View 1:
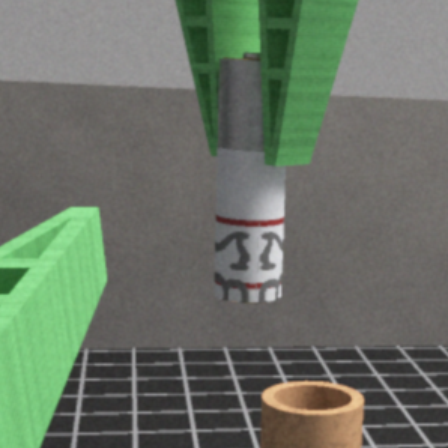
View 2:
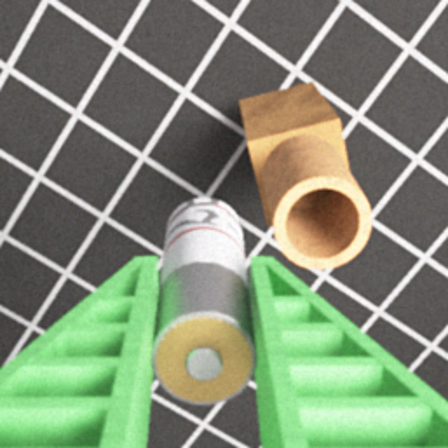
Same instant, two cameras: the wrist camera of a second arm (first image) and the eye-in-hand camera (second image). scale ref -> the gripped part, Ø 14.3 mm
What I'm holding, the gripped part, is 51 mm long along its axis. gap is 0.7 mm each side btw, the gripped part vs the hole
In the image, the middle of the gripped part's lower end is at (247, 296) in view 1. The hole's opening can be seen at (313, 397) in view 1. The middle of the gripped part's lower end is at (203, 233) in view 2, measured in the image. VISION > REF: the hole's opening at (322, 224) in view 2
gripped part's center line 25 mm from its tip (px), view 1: (251, 180)
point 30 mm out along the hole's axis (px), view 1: (319, 249)
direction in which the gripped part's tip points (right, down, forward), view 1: [-0.05, 0.98, 0.21]
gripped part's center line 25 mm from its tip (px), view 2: (203, 286)
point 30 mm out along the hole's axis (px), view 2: (345, 280)
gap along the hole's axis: 15.3 mm
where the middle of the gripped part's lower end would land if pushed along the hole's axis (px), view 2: (203, 208)
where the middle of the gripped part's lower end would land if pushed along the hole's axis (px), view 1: (245, 364)
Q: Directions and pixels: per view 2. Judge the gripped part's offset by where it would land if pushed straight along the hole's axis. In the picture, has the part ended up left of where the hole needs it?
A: Yes
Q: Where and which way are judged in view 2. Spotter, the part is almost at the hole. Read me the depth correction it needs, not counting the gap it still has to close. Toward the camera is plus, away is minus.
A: -9.0 mm
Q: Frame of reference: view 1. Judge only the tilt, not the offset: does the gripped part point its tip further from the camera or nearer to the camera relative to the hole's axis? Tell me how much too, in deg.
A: 0 degrees
